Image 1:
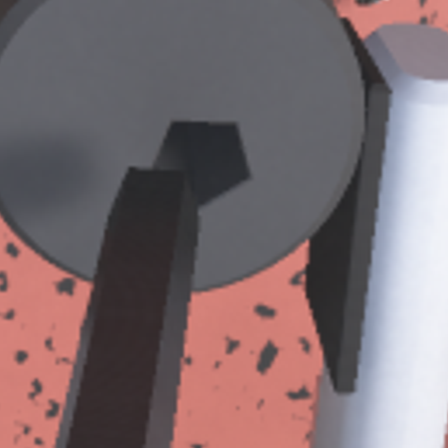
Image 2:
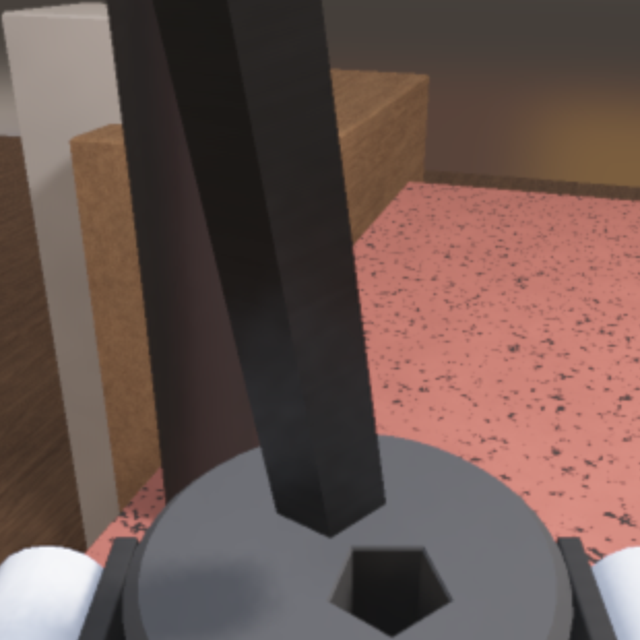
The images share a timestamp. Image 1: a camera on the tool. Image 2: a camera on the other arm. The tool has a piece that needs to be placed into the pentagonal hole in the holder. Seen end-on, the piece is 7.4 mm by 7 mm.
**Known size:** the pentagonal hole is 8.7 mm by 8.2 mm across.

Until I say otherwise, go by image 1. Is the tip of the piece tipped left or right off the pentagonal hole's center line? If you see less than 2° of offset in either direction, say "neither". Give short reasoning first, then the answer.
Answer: Tip at [155, 203]
20 mm back along its center line: [129, 347]
If it were straight, that would be at [164, 341]
The difference has a component of 35.8 px left
At about 14.66 px/mm, that's 35.8 / 14.66 = 2.4 mm
Its back end leans asin(2.4 / 20) = 7° that way, so its tip points right
Answer: Right
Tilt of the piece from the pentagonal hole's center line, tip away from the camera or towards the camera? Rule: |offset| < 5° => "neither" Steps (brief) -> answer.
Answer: Tip at [155, 203]
20 mm back along its center line: [129, 347]
If it were straight, that would be at [164, 341]
The difference has a component of 4.4 px away from the camera
At about 12.24 px/mm, that's 4.4 / 12.24 = 0.4 mm
Its back end leans asin(0.4 / 20) = 1° that way, so its tip points towards the camera
Answer: neither
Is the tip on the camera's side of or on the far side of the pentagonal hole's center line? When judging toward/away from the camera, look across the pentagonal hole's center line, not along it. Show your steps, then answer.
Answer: Image 1: tip at [155, 203], pentagonal hole at [200, 162]
Image 2: tip at [331, 496], pentagonal hole at [389, 585]
Let g be the gap along the axis, d the offset away from image 1's camera, and s the offset to the right in image 1
s ≈ -4.0 mm
In image 1 it looks 2.8 mm out along the axis: 0.45 g + 0.89 d + 0.03 s = 2.8
In image 2 it looks 5.7 mm out along the axis: 0.67 g - 0.73 d + 0.16 s = 5.7
Solving: g = 8.4 mm, d = -1.0 mm
Answer: Camera's side
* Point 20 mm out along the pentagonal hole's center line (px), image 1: [216, 283]
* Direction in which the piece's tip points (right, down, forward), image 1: [0.15, -0.52, 0.84]
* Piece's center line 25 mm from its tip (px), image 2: [266, 139]
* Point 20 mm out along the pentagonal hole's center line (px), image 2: [398, 356]
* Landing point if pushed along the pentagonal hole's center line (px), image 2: [332, 581]
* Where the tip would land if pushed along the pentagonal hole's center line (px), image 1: [152, 157]
